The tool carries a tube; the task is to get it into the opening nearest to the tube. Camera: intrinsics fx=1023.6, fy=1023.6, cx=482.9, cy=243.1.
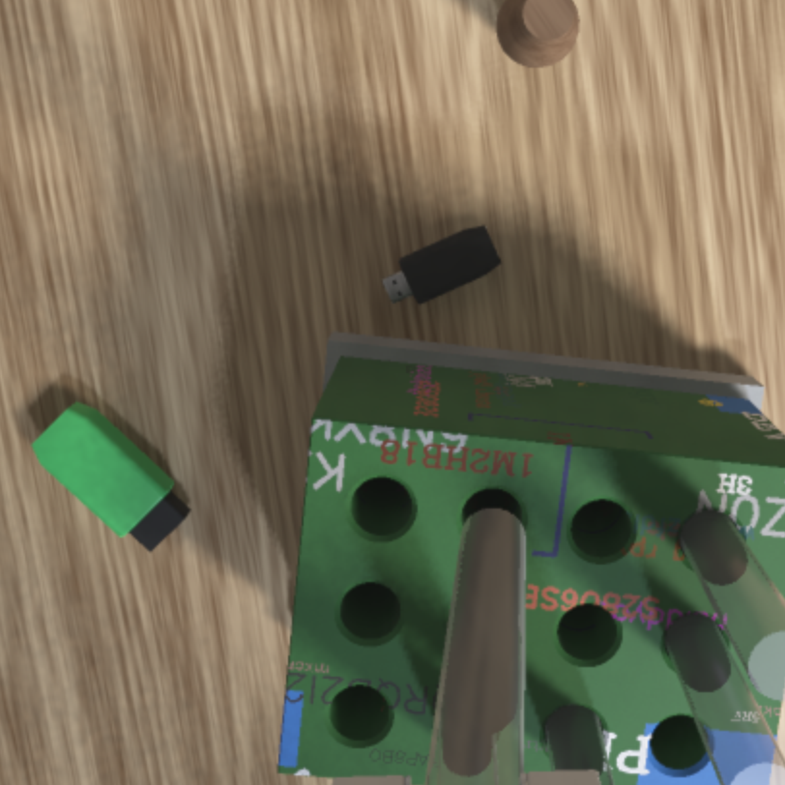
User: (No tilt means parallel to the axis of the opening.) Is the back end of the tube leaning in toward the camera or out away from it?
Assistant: away
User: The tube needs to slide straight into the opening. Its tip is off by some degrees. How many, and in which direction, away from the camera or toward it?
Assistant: 3 degrees, toward the camera.
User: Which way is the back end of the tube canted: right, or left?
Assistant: It's canted left.
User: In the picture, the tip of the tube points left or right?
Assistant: right
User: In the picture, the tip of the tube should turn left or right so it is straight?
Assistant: left
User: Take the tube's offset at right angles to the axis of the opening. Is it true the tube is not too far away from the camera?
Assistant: Yes
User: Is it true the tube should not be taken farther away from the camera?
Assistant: No
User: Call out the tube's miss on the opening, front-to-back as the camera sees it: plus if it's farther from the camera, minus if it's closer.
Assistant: -6.9 mm
